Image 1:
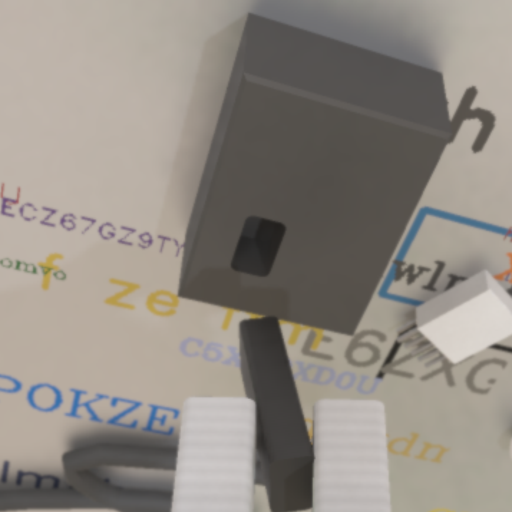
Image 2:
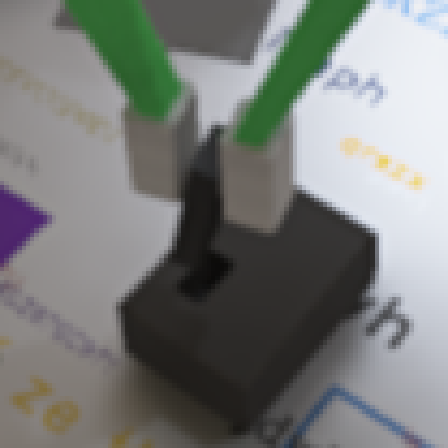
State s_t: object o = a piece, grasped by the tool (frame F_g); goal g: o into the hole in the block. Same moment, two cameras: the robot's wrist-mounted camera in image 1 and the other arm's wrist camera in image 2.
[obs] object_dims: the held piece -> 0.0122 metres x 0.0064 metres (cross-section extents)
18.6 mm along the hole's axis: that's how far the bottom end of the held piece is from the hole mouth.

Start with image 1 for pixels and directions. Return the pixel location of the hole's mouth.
(257, 247)

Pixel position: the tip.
(259, 345)

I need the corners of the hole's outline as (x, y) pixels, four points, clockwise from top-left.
(247, 214), (288, 224), (267, 278), (228, 269)

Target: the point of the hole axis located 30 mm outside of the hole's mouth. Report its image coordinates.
(250, 377)

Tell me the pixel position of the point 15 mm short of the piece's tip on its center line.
(274, 411)

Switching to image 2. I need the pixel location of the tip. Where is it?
(194, 243)

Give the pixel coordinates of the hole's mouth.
(205, 276)

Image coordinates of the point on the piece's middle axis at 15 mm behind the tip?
(205, 198)

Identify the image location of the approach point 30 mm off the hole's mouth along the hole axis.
(196, 187)

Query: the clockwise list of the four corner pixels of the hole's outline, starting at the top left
(210, 247), (237, 264), (199, 305), (172, 288)

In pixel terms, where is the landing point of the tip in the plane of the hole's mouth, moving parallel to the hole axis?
(199, 296)

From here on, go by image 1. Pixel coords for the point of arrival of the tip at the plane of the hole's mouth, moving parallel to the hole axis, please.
(263, 269)

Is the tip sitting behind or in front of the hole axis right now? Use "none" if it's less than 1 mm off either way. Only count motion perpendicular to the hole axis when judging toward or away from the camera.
behind

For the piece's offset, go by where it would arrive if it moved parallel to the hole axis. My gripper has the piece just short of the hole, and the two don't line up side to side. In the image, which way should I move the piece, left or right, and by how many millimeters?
Left, 1.1 mm

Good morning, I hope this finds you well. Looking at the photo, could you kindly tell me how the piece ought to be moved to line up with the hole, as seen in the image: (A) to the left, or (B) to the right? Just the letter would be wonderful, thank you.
A

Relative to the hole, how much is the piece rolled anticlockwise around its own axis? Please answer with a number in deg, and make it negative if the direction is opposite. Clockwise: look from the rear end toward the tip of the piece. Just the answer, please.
+16

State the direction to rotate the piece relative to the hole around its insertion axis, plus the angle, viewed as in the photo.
clockwise, 16°

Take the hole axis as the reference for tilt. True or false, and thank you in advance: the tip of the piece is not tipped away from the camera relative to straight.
False

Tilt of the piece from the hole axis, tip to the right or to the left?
left

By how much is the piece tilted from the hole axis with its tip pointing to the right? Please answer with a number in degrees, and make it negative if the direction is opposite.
-11
